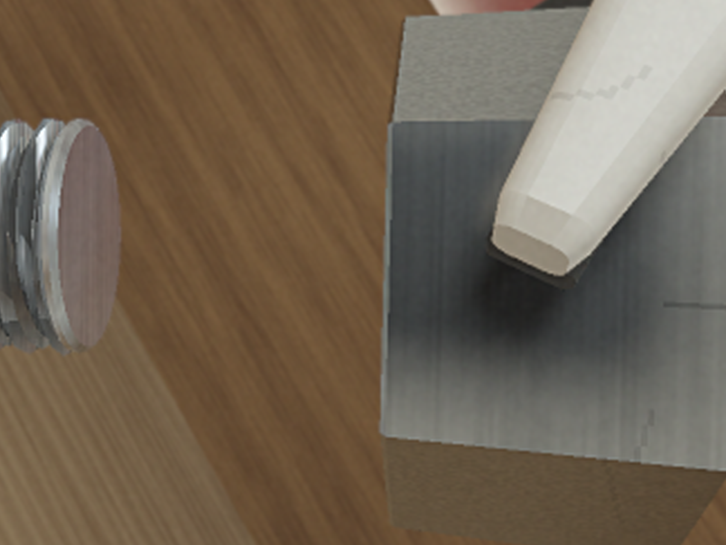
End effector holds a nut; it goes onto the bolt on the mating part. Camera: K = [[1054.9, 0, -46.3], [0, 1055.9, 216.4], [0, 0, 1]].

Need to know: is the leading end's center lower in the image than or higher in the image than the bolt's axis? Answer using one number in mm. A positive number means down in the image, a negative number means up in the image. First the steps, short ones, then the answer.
Leading end at [395, 271], bolt at [92, 235]
Gap along the axis ≈ 23.0 mm
Pushed straight on, it lands at [88, 265]
Its miss has a component of 29.4 px down in the image
Scale that way ≈ 12.23 px/mm
Offset = 29.4 / 12.23 = 2.4 mm
So: 2.4
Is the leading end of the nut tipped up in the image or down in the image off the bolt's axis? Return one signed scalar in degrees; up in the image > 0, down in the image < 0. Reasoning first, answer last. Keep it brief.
Leading end at [395, 271]
10 mm back along its center line: [552, 277]
If it were straight, that would be at [552, 274]
The difference has a component of 3.1 px down in the image
At about 14.57 px/mm, that's 3.1 / 14.57 = 0.2 mm
Its tail end leans asin(0.2 / 10) = 1° that way, so its leading end points up in the image
So: 1
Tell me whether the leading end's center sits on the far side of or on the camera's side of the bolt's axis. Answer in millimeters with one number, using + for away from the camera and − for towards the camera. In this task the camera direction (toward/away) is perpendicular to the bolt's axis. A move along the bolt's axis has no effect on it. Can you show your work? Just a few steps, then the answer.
Leading end at [395, 271], bolt at [92, 235]
Gap along the axis ≈ 23.0 mm
Pushed straight on, it lands at [88, 265]
Its miss has a component of 2.9 px towards the camera
Scale that way ≈ 3.49 px/mm
Offset = 2.9 / 3.49 = 0.8 mm
So: -0.8
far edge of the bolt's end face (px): [120, 237]
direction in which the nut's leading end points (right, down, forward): [-0.91, -0.02, 0.42]
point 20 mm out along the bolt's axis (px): [351, 238]
